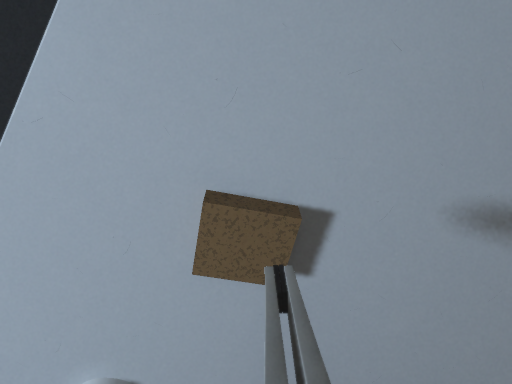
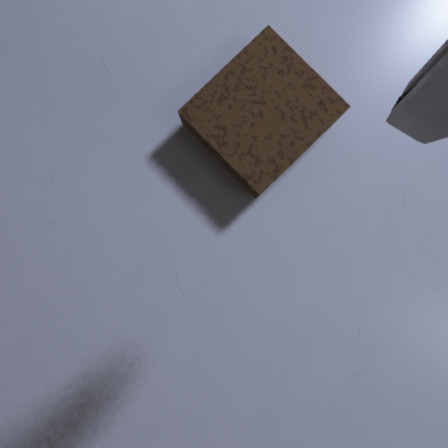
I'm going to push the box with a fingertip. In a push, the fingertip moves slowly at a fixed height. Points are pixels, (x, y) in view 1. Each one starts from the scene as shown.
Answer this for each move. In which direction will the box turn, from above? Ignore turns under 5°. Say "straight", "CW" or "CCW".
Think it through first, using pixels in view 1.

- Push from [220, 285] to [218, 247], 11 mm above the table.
Center of mass: [244, 240]
Looking along the push, its line passes 23 mm left of the center of mass.
Pushing on the left turns it clockwise.
Answer: CW

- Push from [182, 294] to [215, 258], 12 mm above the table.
Center of mass: [244, 240]
Looking along the push, its line passes 9 mm left of the center of mass.
Pushing on the left turns it clockwise.
Answer: CW

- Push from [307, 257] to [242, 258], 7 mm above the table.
Center of mass: [244, 240]
Looking along the push, its line passes 23 mm left of the center of mass.
Pushing on the left turns it clockwise.
Answer: CW

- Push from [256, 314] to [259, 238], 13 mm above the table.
Center of mass: [244, 240]
Looking along the push, its line passes 13 mm right of the center of mass.
Pushing on the right turns it counterclockwise.
Answer: CCW

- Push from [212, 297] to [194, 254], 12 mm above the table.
Center of mass: [244, 240]
Looking along the push, its line passes 47 mm left of the center of mass.
Pushing on the left turns it clockwise.
Answer: CW

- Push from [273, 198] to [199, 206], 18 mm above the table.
Center of mass: [244, 240]
Looking along the push, its line passes 41 mm right of the center of mass.
Pushing on the right turns it counterclockwise.
Answer: CCW

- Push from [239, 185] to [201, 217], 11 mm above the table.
Center of mass: [244, 240]
Looking along the push, its line passes 41 mm right of the center of mass.
Pushing on the right turns it counterclockwise.
Answer: CCW

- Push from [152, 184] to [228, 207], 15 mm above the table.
Center of mass: [244, 240]
Looking along the push, its line passes 29 mm left of the center of mass.
Pushing on the left turns it clockwise.
Answer: CW
